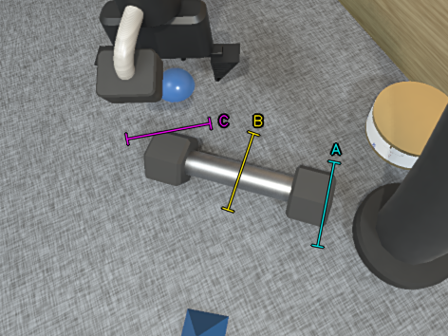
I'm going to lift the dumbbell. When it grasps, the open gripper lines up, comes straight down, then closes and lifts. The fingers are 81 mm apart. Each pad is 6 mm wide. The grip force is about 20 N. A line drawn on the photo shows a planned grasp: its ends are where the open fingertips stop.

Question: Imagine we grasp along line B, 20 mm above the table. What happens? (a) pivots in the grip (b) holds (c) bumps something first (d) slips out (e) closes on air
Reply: b
